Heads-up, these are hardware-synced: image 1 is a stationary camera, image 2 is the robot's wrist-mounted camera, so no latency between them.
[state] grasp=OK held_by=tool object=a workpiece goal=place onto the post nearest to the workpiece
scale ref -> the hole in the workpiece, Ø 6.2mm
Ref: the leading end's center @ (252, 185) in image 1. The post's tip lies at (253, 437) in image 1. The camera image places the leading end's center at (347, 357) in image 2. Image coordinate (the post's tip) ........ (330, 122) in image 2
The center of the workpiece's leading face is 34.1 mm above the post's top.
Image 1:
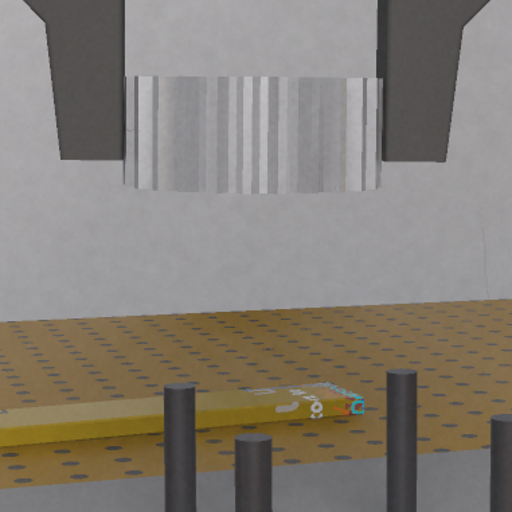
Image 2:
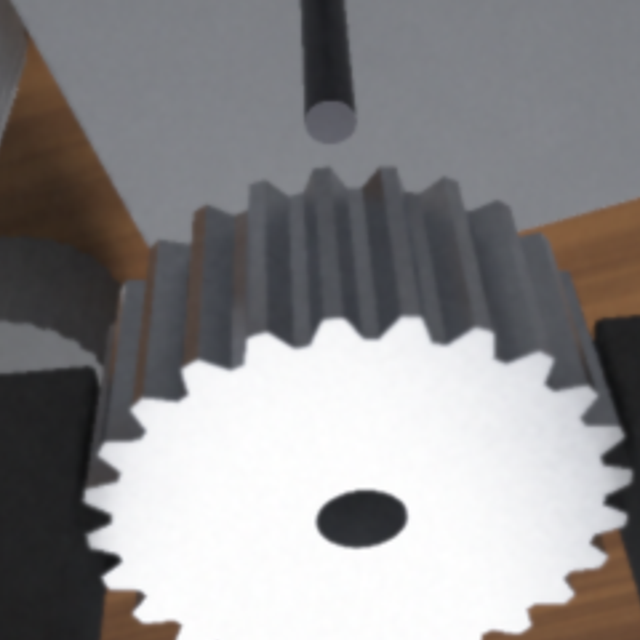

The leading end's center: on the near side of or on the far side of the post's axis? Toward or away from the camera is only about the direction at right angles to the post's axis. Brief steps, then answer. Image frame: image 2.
Image 2: leading end at (347, 357), post at (330, 122)
Image 1: leading end at (252, 185), post at (253, 437)
Let g be the gap along the axis, d the offset away from image 2's camera, and s the offset to the right in image 2
s ≈ 0.1 mm
In image 2 it looks 17.3 mm out along the axis: 0.56 g + 0.83 d = 17.3
In image 1 it looks 33.7 mm out along the axis: 0.97 g - 0.22 d + 0.01 s = 33.7
Solving: g = 34.2 mm, d = -2.3 mm
Answer: Near side

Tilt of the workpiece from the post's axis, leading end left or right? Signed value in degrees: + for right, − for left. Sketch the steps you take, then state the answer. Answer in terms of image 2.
Leading end at (347, 357)
10 mm back along its center line: (357, 464)
If it were straight, that would be at (355, 464)
The difference has a component of 2.1 px right
At about 15.01 px/mm, that's 2.1 / 15.01 = 0.1 mm
Its back end leans asin(0.1 / 10) = 1° that way, so its leading end points left
Answer: -1

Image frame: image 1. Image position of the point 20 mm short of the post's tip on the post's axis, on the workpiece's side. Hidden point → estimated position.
(252, 290)

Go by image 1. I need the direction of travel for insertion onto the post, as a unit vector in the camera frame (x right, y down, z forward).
[0.01, 1.00, 0.09]

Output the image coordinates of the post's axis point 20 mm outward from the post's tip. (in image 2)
(339, 255)

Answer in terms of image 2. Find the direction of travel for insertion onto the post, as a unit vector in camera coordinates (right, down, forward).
[-0.06, -0.57, 0.82]

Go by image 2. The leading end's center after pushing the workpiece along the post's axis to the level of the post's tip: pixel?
(330, 105)

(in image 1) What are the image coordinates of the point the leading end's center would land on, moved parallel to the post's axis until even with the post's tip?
(253, 433)
